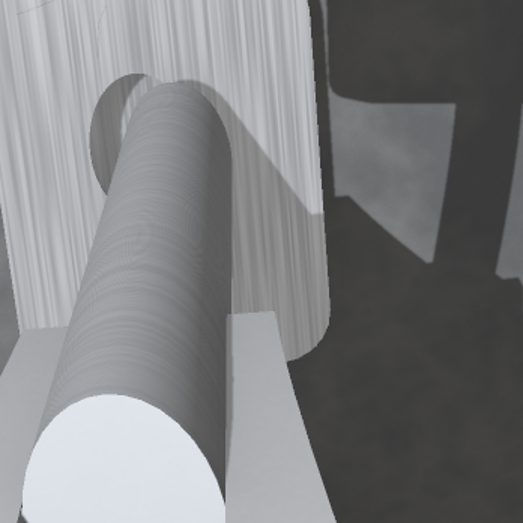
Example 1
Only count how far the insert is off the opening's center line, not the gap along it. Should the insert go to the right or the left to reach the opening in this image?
The left

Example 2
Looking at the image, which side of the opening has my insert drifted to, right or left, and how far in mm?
Right, 7.6 mm

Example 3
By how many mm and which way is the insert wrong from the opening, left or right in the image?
7.6 mm right

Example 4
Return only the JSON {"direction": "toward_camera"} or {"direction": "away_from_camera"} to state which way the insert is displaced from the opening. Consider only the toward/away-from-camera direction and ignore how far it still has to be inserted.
{"direction": "toward_camera"}

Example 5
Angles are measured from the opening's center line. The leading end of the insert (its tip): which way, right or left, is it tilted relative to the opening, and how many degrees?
Right, 7°

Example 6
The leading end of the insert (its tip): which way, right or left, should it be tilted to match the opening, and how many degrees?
Left, 7°

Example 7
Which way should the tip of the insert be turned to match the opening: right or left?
Left
